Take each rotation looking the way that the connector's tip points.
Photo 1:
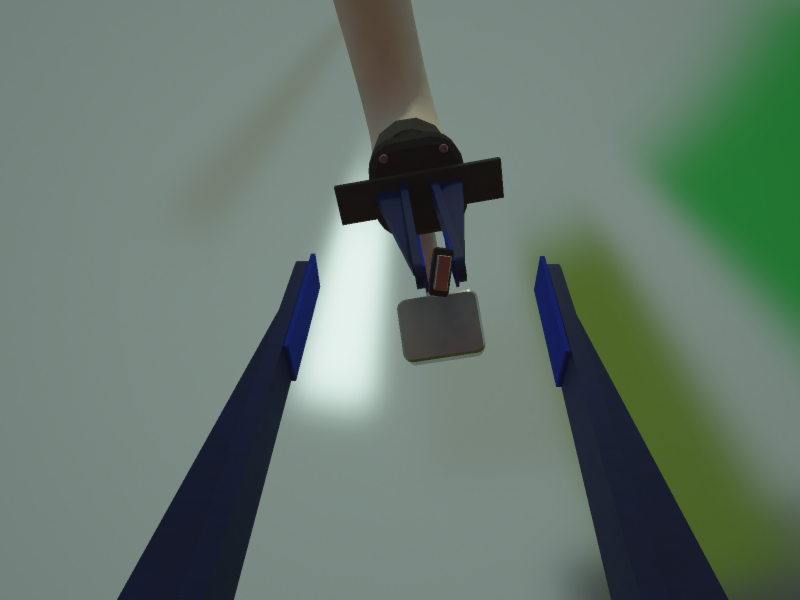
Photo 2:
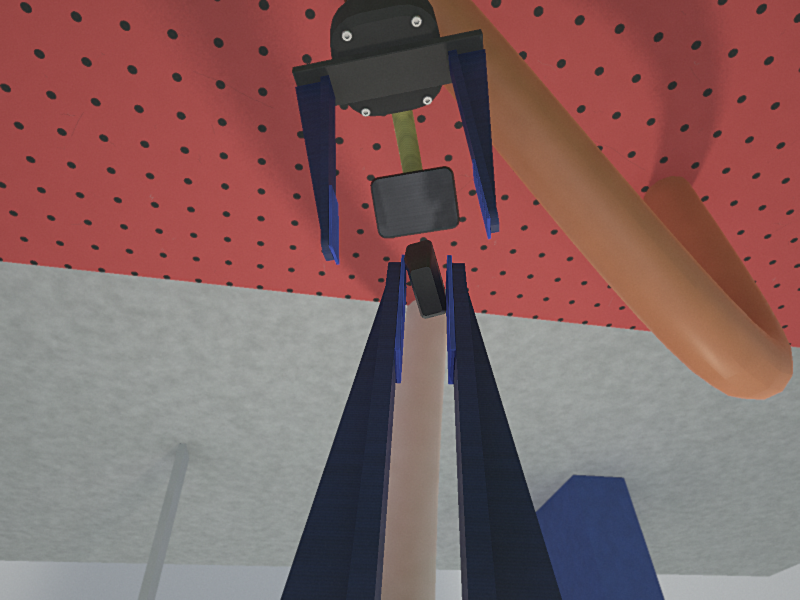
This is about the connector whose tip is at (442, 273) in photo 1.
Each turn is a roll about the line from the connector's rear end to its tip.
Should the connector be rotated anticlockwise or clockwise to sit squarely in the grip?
Clockwise
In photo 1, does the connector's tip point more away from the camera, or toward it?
Toward
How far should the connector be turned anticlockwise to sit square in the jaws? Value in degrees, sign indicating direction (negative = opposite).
-17
